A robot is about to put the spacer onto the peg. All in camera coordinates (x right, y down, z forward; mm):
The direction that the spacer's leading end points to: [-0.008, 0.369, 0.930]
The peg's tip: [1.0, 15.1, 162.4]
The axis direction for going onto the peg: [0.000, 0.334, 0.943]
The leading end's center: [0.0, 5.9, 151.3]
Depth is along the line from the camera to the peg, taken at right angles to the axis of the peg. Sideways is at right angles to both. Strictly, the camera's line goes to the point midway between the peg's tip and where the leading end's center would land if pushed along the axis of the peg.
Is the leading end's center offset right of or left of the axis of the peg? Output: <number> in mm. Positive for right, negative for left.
-1.1
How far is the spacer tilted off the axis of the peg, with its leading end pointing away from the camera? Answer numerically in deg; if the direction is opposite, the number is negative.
-2
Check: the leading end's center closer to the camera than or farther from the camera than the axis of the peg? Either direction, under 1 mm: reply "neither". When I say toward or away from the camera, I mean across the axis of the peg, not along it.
Farther
